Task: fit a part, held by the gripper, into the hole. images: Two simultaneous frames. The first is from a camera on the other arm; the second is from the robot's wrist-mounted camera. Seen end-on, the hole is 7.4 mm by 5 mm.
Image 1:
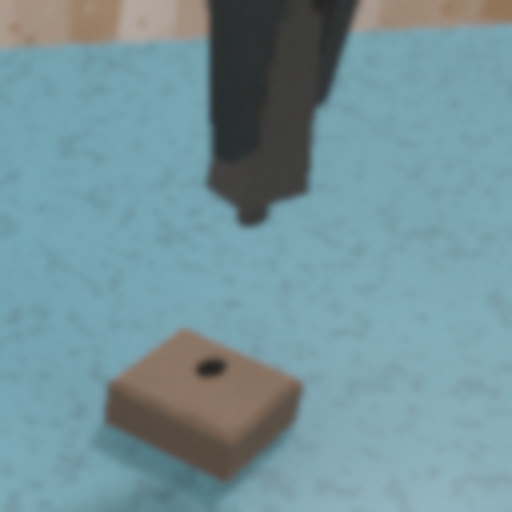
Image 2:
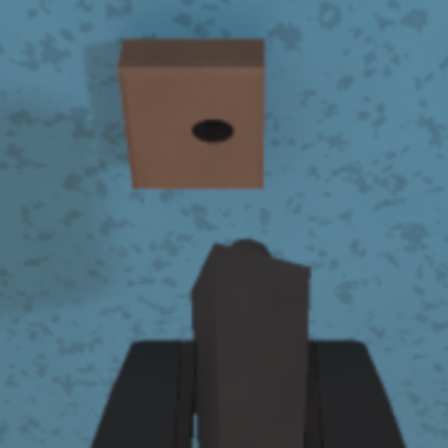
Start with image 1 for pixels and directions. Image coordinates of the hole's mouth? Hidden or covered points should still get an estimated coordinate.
(211, 367)
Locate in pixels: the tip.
(251, 222)
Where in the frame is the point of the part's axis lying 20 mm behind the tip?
(267, 117)
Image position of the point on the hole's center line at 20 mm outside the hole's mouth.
(224, 276)
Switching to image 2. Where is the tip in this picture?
(249, 247)
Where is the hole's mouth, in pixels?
(212, 131)
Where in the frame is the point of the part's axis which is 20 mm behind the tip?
(250, 355)
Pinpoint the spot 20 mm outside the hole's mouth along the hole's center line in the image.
(208, 208)
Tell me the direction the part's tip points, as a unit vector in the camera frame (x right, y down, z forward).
[0.00, -0.66, 0.75]
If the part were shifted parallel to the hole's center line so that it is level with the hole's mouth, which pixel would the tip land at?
(249, 132)
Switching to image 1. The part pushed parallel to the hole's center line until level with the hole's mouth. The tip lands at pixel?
(231, 353)
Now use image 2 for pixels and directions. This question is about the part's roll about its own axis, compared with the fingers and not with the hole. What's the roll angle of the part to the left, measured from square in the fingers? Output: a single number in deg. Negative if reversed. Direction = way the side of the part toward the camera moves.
-20.0
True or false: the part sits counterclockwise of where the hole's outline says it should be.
False.
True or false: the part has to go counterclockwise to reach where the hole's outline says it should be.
True.
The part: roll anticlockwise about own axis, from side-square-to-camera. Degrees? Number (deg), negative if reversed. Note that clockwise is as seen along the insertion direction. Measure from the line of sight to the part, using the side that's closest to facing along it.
-20.2
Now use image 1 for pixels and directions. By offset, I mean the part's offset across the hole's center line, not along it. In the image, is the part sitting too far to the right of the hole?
Yes
